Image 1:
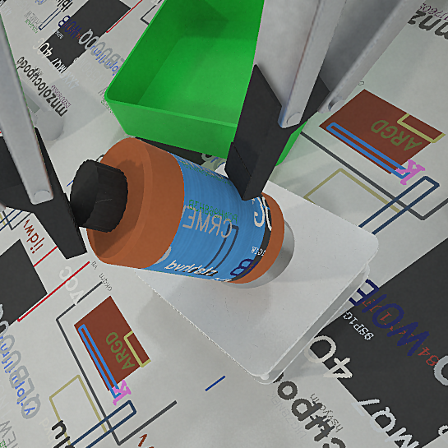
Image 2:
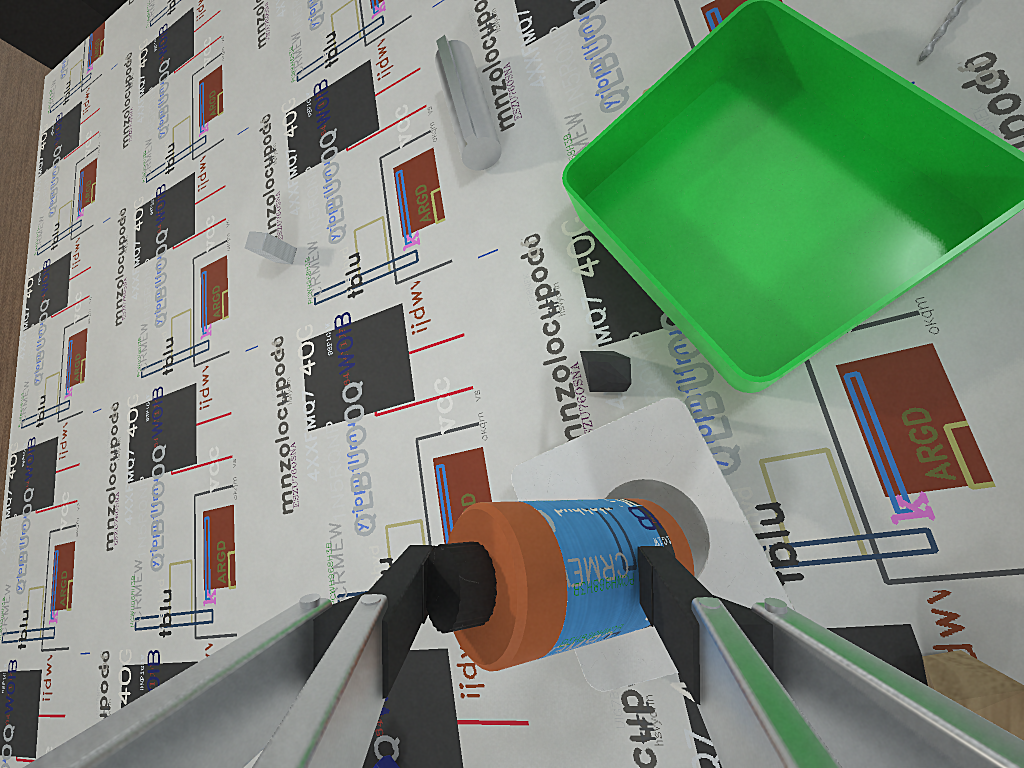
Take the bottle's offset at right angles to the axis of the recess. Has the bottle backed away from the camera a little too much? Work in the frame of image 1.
No
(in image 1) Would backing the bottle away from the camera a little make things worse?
No
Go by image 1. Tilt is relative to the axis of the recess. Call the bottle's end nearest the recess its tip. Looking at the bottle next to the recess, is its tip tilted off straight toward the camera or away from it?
Its tip is tilted off away from the camera.
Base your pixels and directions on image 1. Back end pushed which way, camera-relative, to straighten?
Away from the camera.
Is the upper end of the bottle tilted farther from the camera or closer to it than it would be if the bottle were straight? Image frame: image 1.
closer
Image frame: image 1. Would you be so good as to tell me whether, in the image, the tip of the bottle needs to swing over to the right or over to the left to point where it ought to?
It needs to swing 31.9° over to the left.
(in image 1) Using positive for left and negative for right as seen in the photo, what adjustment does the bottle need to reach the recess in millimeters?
+0.7 mm
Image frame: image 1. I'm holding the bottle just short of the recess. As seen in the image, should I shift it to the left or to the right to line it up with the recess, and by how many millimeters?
To the left, 0.7 mm
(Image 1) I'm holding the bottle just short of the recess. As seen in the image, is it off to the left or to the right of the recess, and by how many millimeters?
To the right, 0.7 mm
